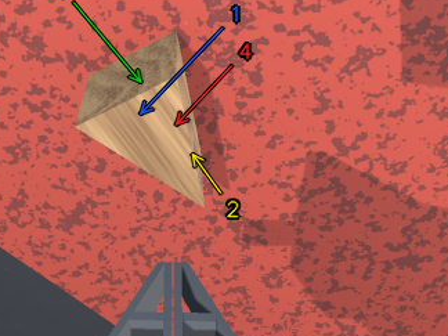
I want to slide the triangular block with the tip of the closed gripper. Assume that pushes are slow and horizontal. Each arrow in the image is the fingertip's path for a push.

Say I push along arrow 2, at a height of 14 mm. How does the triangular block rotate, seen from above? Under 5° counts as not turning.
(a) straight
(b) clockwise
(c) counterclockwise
a
